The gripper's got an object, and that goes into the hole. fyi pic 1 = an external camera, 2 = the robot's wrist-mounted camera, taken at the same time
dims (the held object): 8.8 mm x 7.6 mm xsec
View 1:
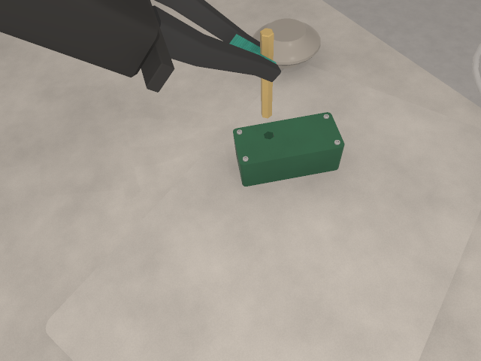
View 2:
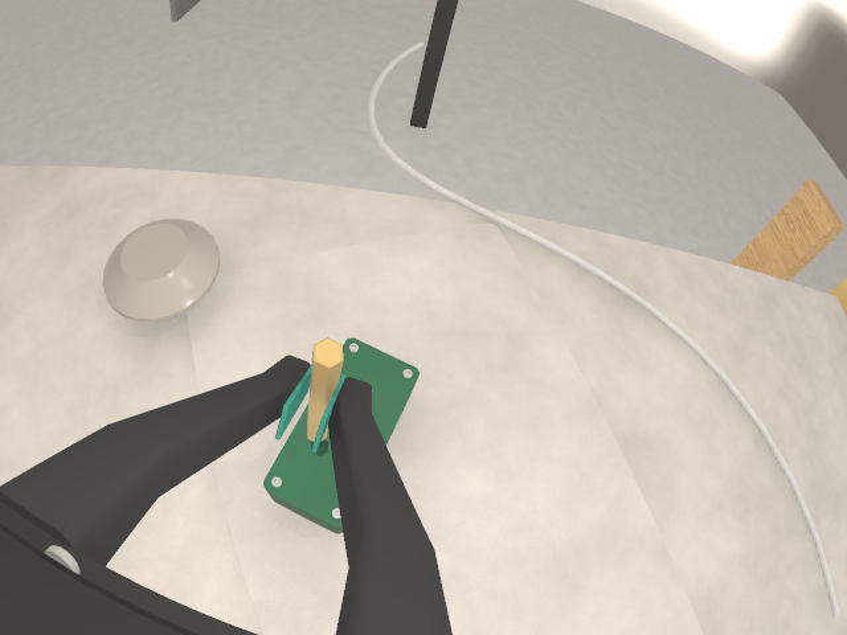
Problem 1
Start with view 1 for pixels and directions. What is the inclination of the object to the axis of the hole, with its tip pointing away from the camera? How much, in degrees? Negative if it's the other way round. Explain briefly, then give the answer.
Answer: If it were straight, the object would be seen about 44° from end-on
It's seen about 41° from end-on
Its tail end leans 44 - 41 = 3° towards the camera, so its tip points away from the camera
Answer: 3
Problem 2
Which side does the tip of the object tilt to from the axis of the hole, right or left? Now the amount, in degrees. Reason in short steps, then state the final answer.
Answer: Tip at (266, 114)
50 mm back along its center line: (266, 64)
If it were straight, that would be at (265, 62)
The difference has a component of 1.3 px right
At about 1.49 px/mm, that's 1.3 / 1.49 = 0.9 mm
Its tail end leans asin(0.9 / 50) = 1° that way, so its tip points left
Answer: left, 1 degree
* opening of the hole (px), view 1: (268, 135)
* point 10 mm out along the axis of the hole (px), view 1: (268, 127)
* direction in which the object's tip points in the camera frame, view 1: [0.06, 0.51, 0.86]
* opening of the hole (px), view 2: (319, 446)
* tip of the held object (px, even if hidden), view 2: (316, 433)
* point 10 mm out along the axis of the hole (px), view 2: (319, 440)
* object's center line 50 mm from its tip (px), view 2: (322, 388)
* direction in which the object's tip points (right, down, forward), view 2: [-0.25, 0.50, 0.83]
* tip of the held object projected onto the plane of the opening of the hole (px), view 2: (317, 449)
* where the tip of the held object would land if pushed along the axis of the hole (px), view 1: (266, 135)
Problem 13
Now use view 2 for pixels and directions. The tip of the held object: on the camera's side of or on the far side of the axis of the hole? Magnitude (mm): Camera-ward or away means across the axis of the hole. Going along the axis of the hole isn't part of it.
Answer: camera's side, 1.4 mm
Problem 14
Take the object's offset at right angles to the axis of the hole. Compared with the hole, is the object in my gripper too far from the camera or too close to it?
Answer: It's too close to the camera.
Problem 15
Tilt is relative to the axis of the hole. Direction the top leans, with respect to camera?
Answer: Toward the camera.
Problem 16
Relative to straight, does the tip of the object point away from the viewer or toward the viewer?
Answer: away
